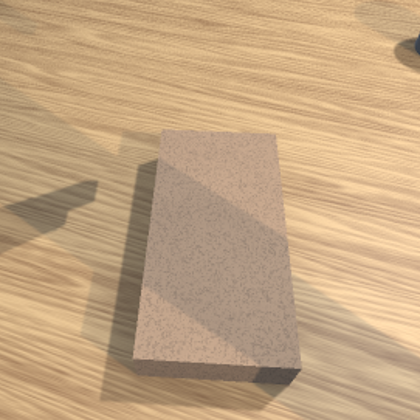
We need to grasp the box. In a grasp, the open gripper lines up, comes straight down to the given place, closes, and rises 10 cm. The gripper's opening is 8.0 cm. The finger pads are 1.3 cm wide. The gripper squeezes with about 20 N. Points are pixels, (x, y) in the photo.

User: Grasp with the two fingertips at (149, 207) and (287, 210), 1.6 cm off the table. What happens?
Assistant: It's held firmly, and lifts cleanly.
